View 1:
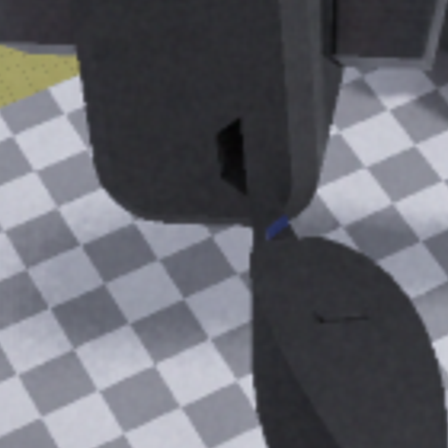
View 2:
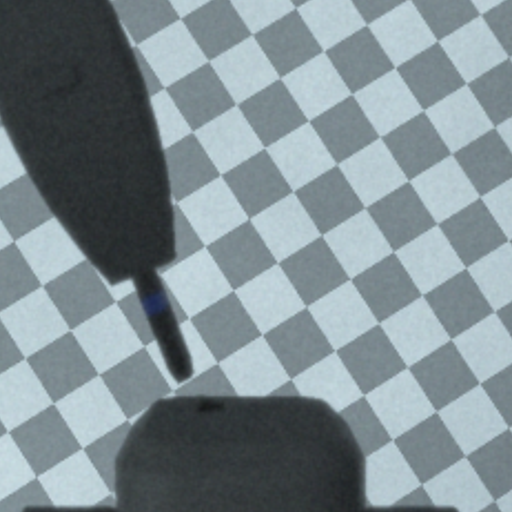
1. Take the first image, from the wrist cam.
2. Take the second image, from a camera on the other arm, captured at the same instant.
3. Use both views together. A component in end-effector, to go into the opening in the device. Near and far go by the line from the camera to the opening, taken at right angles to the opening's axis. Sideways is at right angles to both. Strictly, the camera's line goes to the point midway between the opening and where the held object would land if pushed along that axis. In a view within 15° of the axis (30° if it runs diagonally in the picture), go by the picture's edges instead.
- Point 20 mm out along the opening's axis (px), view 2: (209, 142)
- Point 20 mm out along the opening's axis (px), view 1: (186, 299)
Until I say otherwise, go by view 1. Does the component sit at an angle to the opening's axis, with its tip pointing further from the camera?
Yes
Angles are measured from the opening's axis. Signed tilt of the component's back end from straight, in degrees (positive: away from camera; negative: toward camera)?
-8°
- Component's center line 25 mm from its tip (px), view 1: (344, 387)
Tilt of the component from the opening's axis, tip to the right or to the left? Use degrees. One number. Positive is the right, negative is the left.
-20
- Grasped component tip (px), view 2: (186, 377)
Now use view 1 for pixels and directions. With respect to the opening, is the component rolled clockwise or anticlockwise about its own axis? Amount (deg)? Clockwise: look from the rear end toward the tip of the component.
Clockwise, 4 deg
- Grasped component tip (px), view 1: (257, 211)
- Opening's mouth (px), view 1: (231, 156)
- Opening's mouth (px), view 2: (210, 406)
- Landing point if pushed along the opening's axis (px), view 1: (261, 199)
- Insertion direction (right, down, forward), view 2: [0.00, 0.97, 0.24]
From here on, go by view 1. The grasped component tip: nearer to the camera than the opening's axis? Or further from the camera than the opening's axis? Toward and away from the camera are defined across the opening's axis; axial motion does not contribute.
Further
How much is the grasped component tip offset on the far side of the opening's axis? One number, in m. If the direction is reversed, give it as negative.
+0.0027
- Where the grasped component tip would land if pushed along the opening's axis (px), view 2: (186, 398)
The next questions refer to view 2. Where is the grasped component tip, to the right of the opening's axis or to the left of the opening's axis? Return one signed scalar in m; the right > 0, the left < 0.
-0.0019
